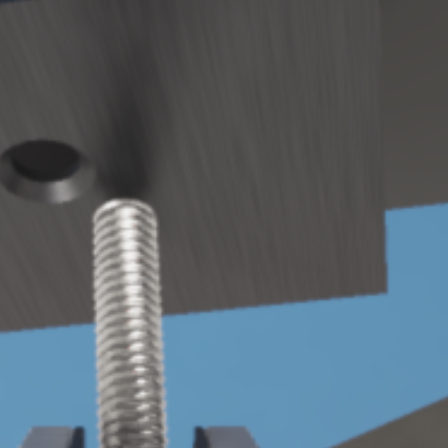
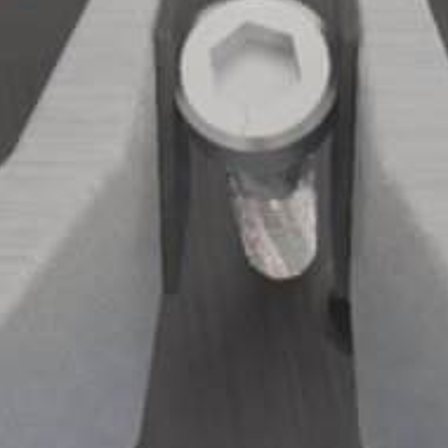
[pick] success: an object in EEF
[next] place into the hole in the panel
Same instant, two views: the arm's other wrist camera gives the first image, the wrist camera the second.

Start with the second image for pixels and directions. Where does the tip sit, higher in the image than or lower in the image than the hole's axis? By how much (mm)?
higher, 5.8 mm
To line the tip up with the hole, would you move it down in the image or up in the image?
down
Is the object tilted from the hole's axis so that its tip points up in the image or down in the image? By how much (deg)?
up, 1°
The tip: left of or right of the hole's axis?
left
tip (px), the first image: (124, 216)
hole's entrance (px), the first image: (45, 172)
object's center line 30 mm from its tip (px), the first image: (132, 430)
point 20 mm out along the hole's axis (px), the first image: (39, 314)
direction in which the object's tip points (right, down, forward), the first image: [-0.04, -0.90, 0.44]
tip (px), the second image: (281, 244)
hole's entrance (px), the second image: (367, 301)
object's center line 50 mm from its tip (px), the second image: (258, 86)
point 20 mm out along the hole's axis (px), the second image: (379, 255)
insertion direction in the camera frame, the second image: [-0.01, 0.47, 0.88]
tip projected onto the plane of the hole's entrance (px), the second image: (281, 249)
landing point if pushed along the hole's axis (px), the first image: (124, 201)
